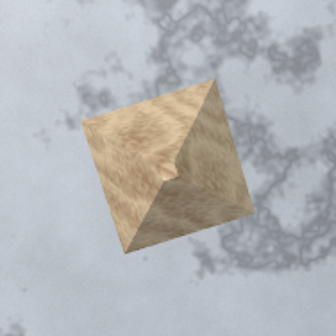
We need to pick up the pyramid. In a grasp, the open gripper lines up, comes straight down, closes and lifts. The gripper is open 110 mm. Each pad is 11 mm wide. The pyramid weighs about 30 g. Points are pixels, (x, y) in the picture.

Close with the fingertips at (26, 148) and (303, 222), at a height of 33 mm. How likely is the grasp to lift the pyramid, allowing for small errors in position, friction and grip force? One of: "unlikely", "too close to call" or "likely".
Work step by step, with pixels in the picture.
Way in: clear.
The fingers overlap it by 6 mm from their tips.
They meet a corner or a slope.
That's too steep for friction to hold.
Answer: unlikely
